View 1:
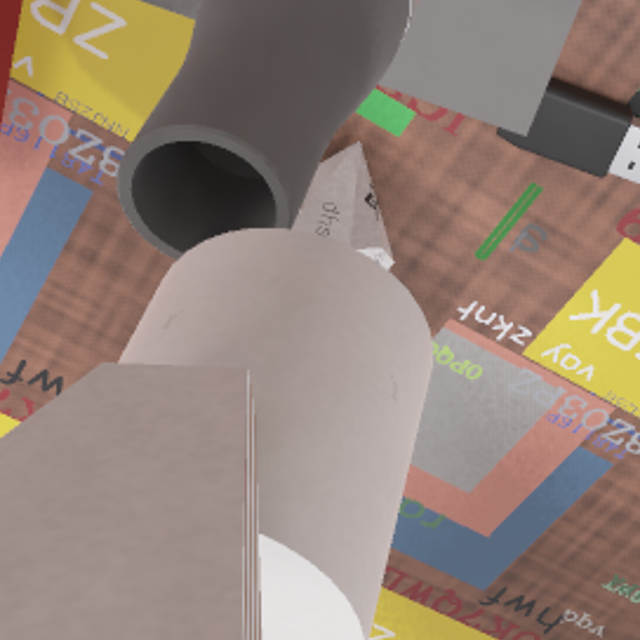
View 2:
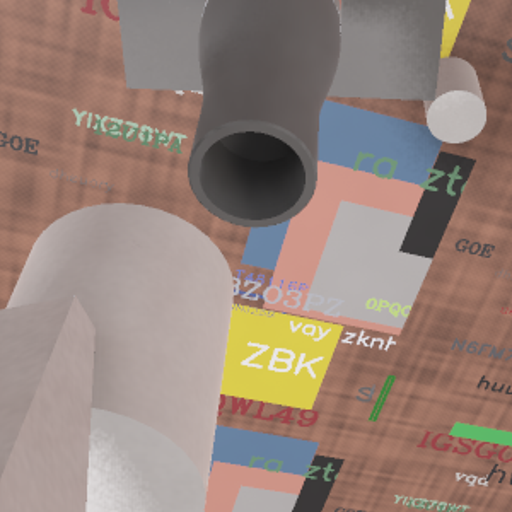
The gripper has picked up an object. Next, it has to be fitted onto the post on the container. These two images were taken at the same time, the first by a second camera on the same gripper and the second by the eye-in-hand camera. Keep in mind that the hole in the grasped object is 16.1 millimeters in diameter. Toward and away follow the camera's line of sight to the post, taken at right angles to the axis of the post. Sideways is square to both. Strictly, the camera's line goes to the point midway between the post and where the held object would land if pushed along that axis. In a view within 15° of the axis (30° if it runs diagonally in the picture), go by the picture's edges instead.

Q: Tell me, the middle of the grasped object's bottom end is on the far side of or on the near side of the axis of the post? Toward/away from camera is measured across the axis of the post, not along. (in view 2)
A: far side

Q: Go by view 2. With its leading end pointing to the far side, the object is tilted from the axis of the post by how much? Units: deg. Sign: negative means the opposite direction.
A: 0

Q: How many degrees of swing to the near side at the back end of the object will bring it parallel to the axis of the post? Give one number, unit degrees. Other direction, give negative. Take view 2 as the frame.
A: 0

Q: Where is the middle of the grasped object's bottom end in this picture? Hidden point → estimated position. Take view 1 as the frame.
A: (295, 338)

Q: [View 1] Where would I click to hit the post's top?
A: (204, 202)

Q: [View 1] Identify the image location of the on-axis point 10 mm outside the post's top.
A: (164, 276)

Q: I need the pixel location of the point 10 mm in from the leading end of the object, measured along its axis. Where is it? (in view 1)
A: (258, 436)

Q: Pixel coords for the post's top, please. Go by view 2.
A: (252, 177)

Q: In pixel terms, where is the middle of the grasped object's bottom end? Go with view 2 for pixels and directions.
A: (132, 283)

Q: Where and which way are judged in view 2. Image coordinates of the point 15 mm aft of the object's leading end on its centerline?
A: (101, 395)

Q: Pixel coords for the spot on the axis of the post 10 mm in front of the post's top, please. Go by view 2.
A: (245, 230)

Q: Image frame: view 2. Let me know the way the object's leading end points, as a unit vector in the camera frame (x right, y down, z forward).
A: [-0.05, -0.59, 0.81]

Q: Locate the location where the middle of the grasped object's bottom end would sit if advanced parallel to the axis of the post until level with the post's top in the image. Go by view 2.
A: (156, 196)

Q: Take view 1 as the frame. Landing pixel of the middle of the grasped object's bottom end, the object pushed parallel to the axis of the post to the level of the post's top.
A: (341, 216)

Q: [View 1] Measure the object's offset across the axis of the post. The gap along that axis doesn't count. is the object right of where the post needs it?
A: yes

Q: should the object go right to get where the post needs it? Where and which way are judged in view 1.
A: no
